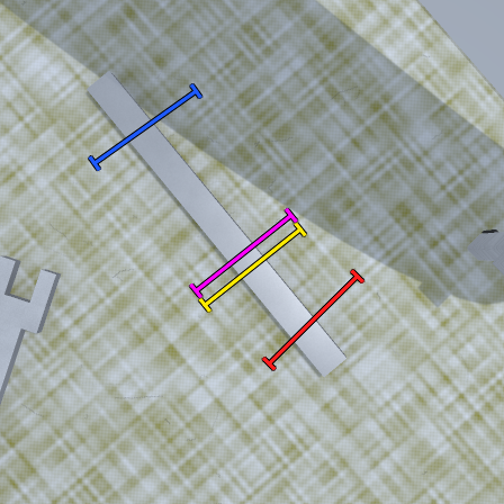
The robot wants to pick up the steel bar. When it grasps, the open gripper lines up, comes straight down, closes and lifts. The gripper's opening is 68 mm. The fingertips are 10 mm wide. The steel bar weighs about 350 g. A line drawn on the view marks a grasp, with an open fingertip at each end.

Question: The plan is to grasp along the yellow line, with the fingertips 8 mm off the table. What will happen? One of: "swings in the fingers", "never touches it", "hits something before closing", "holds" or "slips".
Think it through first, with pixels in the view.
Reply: Open fingertips: (204, 305) and (300, 229)
Way in: clear.
The fingers overlap it by 5 mm from their tips.
Width at the pads: 16 mm
Once gripped, the pads press on it head-on.
Weight: about 350 g
Center of mass: (217, 223), 31 mm horizontally from the middle of where it's gripped
The pads can hold that.
Answer: holds
